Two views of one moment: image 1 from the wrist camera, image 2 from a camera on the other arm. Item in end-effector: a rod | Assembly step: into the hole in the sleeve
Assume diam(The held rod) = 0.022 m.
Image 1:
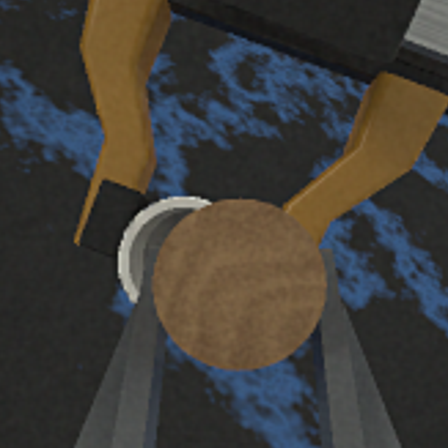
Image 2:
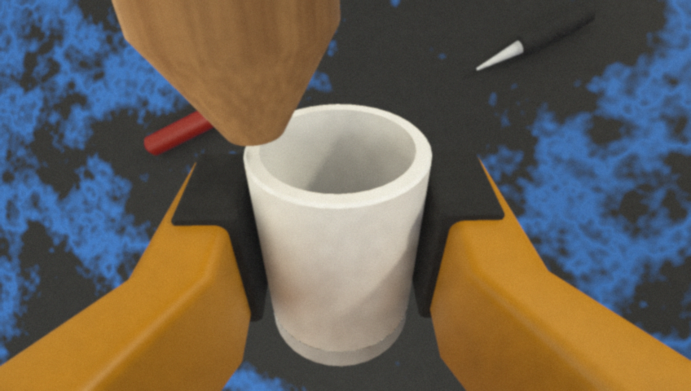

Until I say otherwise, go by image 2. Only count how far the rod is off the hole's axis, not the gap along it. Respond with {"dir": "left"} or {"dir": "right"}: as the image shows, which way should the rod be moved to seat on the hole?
{"dir": "right"}
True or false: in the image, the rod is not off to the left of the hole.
False
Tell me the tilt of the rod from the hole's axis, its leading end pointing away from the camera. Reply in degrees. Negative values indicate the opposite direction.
-1
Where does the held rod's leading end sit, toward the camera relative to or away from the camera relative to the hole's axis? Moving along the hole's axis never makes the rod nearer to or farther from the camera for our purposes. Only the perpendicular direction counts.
toward
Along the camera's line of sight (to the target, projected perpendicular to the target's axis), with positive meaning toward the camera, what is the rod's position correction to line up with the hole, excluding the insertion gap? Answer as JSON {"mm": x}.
{"mm": -3}
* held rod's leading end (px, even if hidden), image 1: [240, 261]
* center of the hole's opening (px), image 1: [183, 262]
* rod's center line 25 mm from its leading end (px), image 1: [240, 267]
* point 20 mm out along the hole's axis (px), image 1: [177, 266]
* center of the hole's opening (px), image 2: [337, 145]
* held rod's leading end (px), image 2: [255, 130]
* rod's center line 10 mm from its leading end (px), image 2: [241, 51]
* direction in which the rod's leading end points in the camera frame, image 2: [0.01, 0.78, 0.63]
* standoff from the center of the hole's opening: 5 mm
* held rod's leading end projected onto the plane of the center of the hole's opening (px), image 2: [260, 163]
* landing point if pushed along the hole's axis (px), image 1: [240, 260]
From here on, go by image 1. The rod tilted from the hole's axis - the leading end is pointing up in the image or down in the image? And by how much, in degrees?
1° up
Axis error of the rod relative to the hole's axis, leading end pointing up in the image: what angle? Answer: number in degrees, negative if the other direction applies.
1
